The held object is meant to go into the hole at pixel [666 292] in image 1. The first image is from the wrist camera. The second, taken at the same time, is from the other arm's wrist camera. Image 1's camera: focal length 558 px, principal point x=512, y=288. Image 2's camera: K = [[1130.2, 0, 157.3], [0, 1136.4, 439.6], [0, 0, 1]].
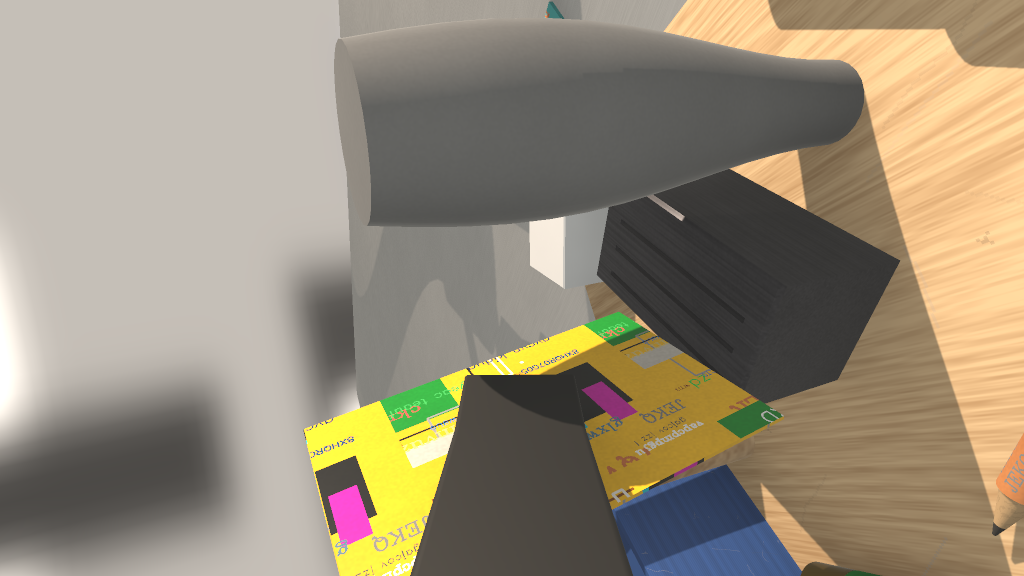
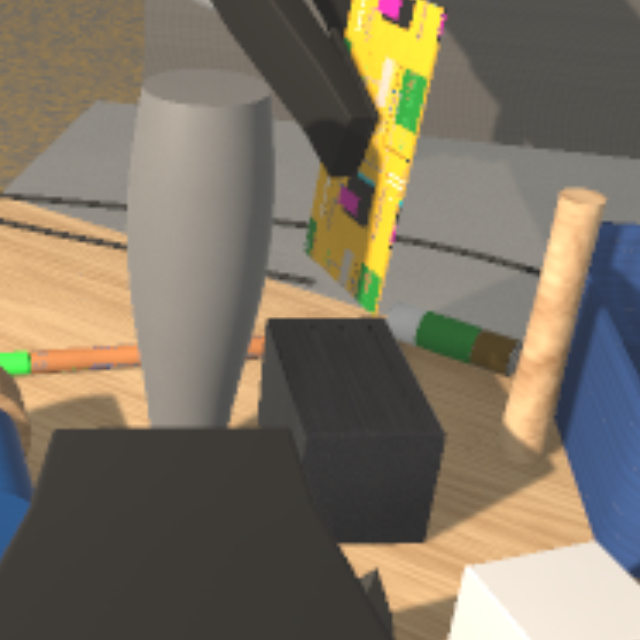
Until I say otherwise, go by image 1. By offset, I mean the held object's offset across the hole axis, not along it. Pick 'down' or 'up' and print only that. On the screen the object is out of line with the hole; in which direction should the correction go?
up
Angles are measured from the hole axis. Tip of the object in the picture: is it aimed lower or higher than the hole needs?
higher
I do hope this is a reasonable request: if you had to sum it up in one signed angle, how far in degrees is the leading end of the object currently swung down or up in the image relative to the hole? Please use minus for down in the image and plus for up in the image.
+7°
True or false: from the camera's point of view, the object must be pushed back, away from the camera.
True
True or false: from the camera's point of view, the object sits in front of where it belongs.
True
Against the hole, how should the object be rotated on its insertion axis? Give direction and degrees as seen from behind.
Clockwise 11°
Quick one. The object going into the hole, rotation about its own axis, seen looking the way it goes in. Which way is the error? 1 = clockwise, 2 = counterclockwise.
2
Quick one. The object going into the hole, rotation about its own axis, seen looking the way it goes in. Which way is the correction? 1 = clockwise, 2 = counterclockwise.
1
